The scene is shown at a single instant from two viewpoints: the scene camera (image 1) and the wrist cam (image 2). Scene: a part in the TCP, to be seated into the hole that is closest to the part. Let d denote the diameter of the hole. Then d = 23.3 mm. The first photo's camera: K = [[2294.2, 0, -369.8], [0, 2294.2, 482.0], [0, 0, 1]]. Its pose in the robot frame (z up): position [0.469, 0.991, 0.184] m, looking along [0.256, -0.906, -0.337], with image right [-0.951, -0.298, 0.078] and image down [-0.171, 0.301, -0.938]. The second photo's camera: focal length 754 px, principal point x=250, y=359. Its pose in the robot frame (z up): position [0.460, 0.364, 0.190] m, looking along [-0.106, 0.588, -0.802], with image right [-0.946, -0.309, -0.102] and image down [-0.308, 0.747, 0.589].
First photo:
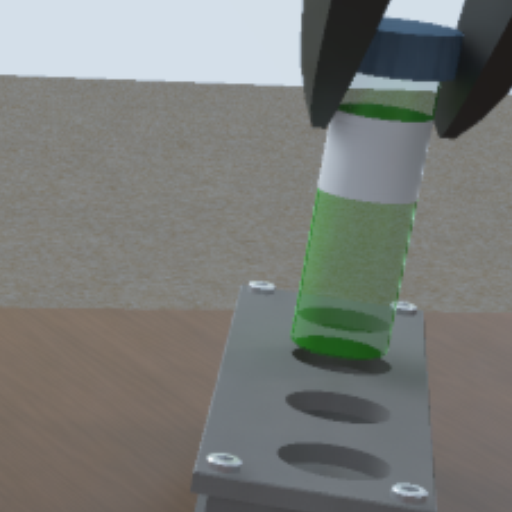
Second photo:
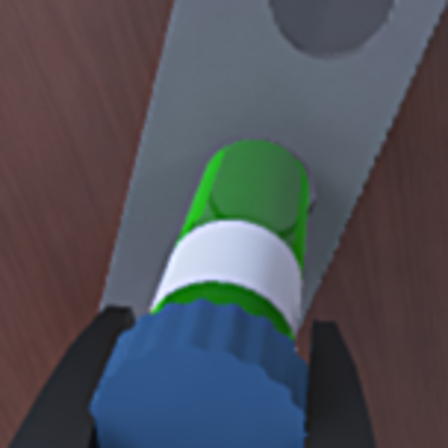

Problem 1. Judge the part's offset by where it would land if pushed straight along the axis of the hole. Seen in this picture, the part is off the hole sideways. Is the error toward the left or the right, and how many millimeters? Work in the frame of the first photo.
Toward the left, 1 mm
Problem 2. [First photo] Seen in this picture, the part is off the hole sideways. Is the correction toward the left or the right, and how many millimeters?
Toward the right, 1 mm
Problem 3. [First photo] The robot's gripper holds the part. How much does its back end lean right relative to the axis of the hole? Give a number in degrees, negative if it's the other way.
0
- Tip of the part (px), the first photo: x=338, y=347
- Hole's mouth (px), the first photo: x=341, y=360
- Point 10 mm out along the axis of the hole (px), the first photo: x=349, y=320
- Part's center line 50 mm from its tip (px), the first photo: x=377, y=142
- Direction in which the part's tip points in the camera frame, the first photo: [-0.08, 0.94, 0.34]
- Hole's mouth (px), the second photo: x=260, y=193
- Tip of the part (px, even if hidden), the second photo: x=256, y=190
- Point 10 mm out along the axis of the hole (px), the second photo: x=256, y=213
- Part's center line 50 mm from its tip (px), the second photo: x=225, y=320
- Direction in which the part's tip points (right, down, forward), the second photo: [0.10, -0.59, 0.80]
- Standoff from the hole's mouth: 3 mm
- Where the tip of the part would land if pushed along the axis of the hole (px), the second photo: x=257, y=185
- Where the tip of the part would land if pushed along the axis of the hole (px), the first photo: x=336, y=358
